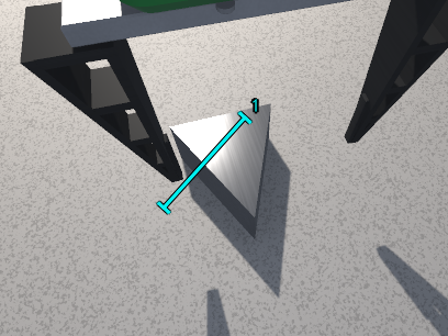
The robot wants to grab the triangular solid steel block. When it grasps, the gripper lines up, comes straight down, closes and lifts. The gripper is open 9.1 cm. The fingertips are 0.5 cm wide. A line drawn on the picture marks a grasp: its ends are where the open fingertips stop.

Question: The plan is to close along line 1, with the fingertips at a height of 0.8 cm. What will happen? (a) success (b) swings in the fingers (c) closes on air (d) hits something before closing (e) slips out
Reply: e
